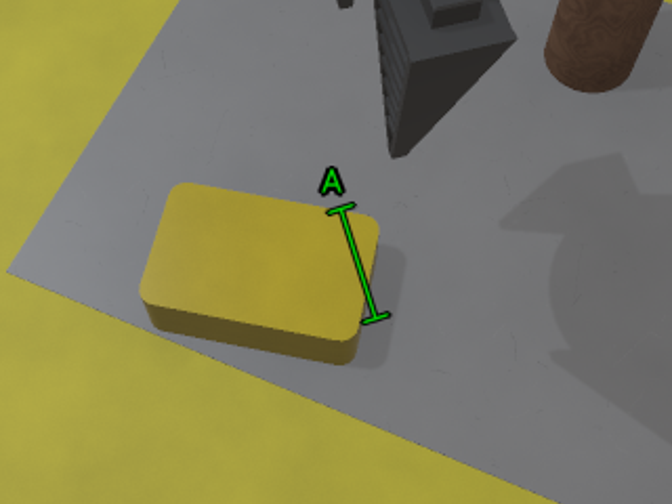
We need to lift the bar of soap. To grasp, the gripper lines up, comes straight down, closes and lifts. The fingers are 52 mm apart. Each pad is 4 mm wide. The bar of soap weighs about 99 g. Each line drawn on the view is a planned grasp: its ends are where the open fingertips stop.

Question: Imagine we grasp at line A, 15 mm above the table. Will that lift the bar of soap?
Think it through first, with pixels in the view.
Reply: Open fingertips: [340, 208] and [375, 318]
Way in: clear.
The fingers overlap it by 11 mm from their tips.
They meet a corner or a slope.
That's too steep for friction to hold.
Answer: No.
